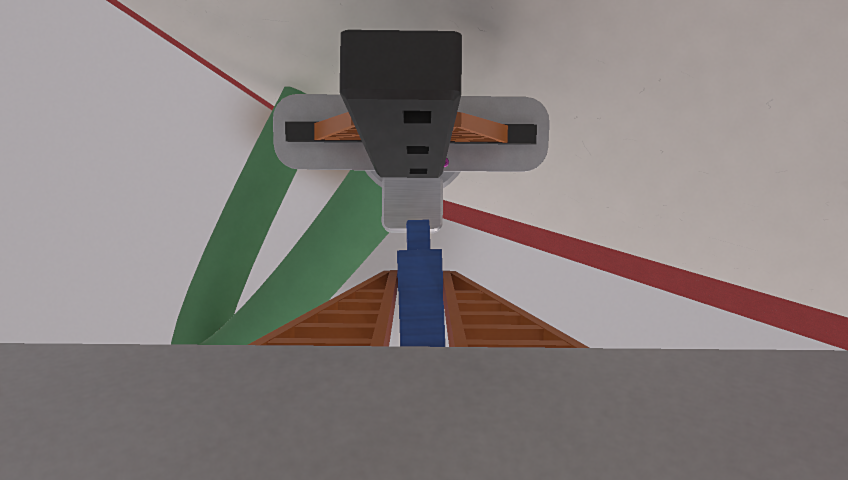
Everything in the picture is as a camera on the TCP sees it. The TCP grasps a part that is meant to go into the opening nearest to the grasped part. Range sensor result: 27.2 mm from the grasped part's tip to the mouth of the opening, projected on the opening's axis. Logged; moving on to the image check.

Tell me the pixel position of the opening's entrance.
(417, 117)
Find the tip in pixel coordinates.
(417, 220)
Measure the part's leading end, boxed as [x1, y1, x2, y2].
[406, 219, 428, 222]
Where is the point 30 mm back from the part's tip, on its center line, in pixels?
(421, 331)
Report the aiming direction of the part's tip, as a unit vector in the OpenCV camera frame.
[-0.04, -1.00, 0.01]
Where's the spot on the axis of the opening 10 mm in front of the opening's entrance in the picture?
(416, 154)
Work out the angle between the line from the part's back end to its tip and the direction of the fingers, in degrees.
78°
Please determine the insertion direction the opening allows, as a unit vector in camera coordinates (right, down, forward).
[0.01, -1.00, 0.05]
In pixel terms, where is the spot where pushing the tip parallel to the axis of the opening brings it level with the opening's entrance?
(418, 122)
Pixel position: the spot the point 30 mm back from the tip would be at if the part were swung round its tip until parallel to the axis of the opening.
(416, 332)
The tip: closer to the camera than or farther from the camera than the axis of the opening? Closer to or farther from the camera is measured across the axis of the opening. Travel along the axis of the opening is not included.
farther
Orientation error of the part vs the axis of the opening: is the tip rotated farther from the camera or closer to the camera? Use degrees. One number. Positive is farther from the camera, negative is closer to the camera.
-2
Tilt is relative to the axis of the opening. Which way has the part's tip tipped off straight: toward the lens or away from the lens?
Toward the lens, by 2°.
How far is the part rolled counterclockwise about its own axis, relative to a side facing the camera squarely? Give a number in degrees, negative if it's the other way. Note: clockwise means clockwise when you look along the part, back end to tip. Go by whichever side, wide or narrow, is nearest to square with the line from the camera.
-2
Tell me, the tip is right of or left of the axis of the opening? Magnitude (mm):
right, 0.3 mm
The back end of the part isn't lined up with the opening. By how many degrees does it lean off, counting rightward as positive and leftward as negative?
+3°
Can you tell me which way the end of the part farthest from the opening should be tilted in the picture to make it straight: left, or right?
Left
